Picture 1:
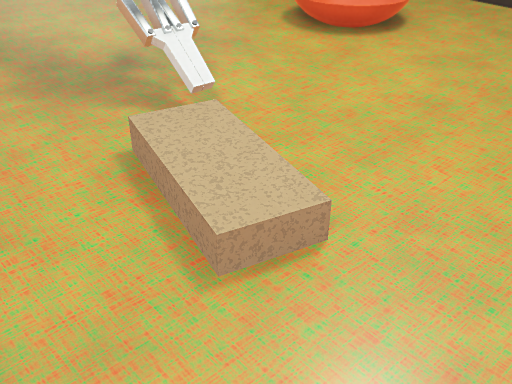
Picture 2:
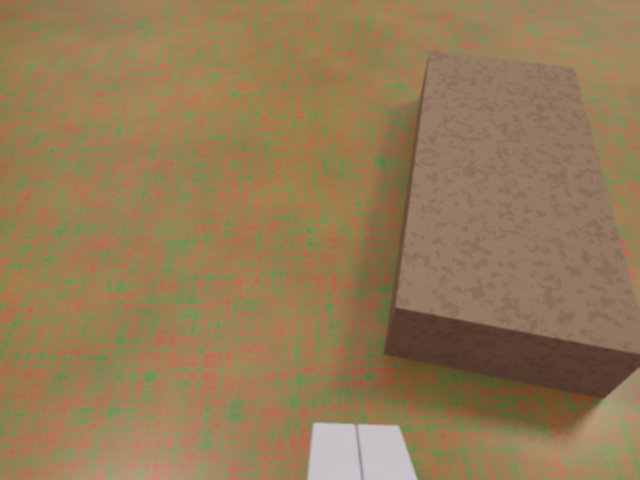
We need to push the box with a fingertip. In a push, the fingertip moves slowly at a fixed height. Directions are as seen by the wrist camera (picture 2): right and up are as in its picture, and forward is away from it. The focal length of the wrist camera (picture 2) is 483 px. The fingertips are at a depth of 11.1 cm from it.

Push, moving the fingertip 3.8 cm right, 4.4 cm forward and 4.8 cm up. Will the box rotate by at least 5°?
No.
